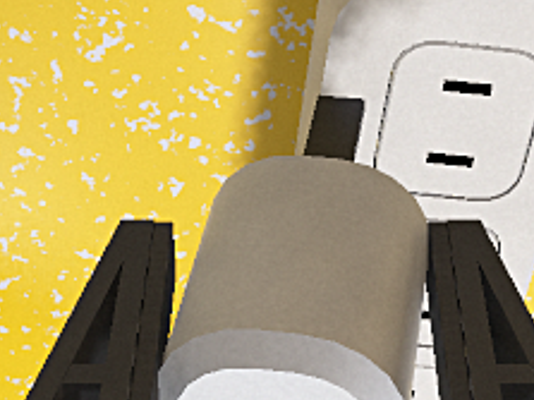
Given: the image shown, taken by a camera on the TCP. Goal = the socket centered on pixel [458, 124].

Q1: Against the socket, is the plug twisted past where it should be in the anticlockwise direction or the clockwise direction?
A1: anticlockwise
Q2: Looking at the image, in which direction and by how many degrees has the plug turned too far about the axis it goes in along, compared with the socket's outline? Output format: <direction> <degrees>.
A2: counterclockwise 7
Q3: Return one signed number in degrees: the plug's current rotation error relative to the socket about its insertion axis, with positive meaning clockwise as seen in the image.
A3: -7
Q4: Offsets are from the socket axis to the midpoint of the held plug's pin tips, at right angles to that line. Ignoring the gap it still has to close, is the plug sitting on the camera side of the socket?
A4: Yes
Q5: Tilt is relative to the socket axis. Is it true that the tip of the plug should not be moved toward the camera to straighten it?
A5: No
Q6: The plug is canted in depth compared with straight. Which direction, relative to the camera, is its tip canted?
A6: Away from the camera
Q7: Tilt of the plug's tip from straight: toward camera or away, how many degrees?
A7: Away, 2°
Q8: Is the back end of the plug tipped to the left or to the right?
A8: left
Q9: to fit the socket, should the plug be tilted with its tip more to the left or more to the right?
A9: left
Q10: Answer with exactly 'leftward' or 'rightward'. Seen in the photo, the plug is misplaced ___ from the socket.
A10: leftward
